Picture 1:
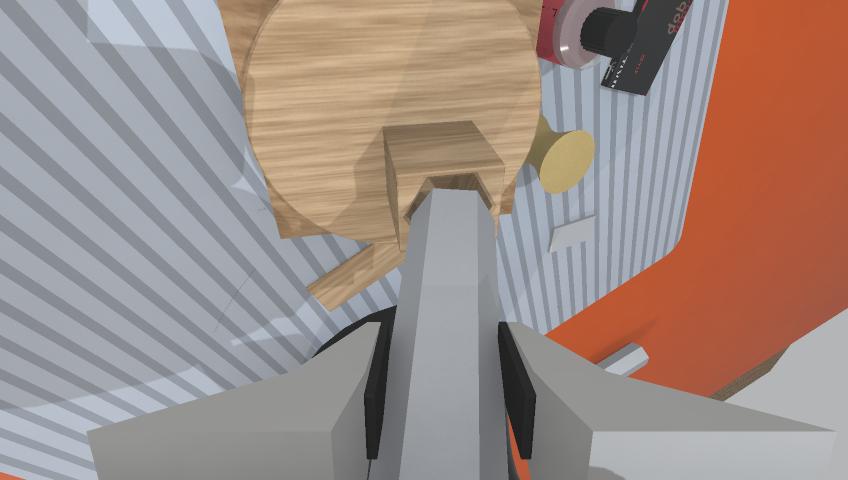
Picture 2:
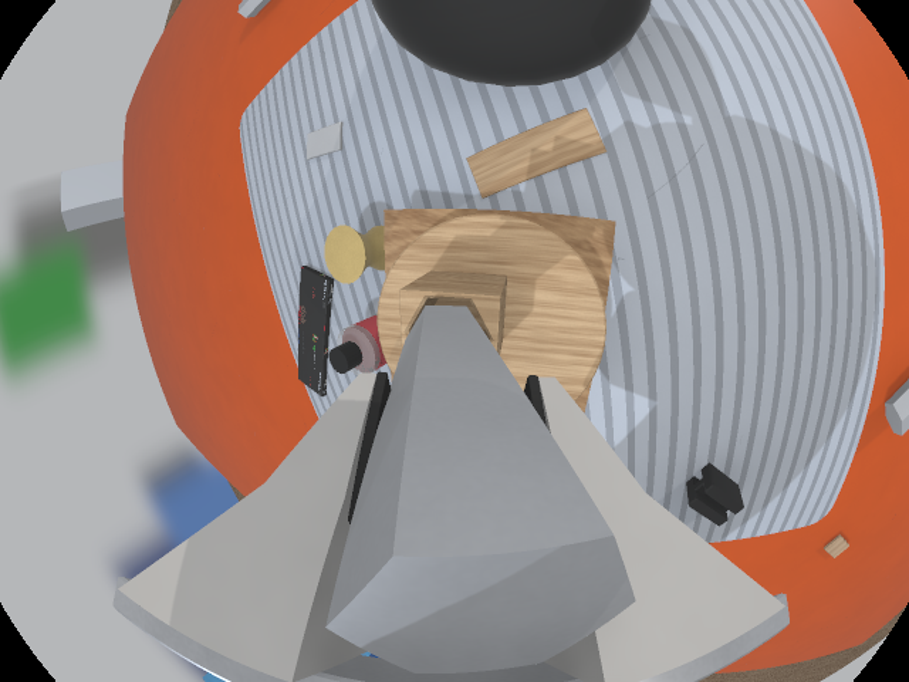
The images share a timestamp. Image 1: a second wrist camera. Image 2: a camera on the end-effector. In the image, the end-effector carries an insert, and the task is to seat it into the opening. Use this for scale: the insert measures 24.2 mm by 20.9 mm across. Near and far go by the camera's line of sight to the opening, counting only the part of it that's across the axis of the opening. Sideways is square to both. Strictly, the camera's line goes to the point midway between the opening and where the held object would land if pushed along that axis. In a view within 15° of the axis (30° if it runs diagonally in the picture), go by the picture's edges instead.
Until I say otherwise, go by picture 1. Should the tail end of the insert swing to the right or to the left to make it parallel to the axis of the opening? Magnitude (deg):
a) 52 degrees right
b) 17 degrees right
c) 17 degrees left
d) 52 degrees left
b

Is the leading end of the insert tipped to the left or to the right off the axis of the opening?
right

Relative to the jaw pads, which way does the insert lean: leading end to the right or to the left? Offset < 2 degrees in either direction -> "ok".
right

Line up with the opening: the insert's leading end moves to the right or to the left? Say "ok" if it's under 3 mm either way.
ok

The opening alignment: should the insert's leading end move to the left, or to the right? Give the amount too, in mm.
0.1 mm right

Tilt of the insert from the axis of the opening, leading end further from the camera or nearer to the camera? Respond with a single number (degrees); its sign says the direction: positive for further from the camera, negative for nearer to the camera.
-1
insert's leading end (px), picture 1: [453, 218]
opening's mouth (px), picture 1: [450, 212]
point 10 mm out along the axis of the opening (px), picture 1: [459, 231]
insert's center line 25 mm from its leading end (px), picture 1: [449, 284]
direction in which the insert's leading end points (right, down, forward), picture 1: [0.08, -0.70, 0.71]
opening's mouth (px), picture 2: [447, 335]
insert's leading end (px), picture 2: [445, 340]
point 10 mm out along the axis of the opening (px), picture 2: [439, 348]
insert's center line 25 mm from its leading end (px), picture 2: [449, 367]
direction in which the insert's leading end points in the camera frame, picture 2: [-0.06, -0.25, 0.97]
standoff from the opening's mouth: 3.4 mm
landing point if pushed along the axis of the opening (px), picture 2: [447, 336]
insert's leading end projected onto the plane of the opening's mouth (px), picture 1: [450, 211]

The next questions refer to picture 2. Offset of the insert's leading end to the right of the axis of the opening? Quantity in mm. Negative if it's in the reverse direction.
0.2
